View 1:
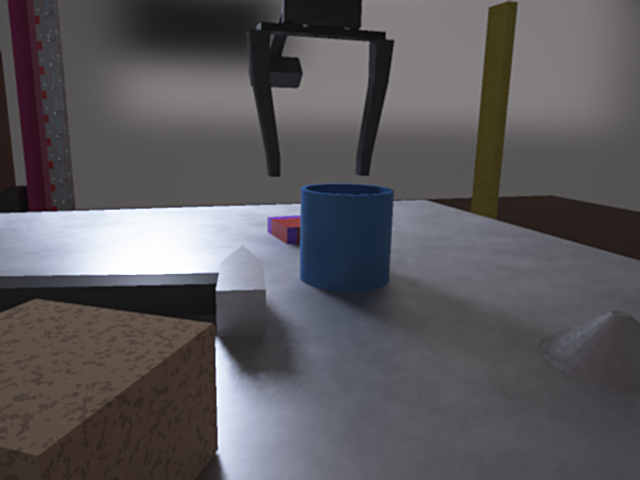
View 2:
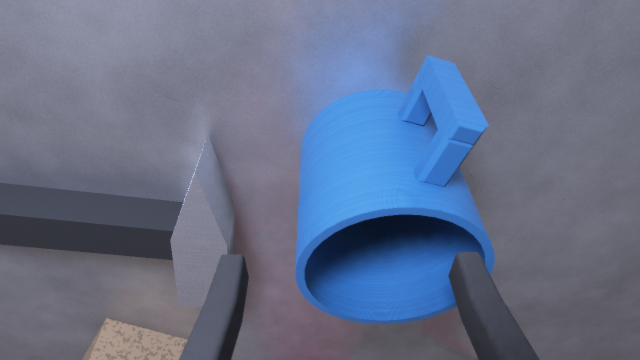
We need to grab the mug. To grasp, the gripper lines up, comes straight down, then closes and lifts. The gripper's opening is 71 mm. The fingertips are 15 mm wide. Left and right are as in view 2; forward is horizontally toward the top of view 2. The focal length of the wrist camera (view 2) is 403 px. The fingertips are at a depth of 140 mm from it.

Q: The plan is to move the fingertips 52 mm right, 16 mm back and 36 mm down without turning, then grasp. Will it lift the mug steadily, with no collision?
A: Yes
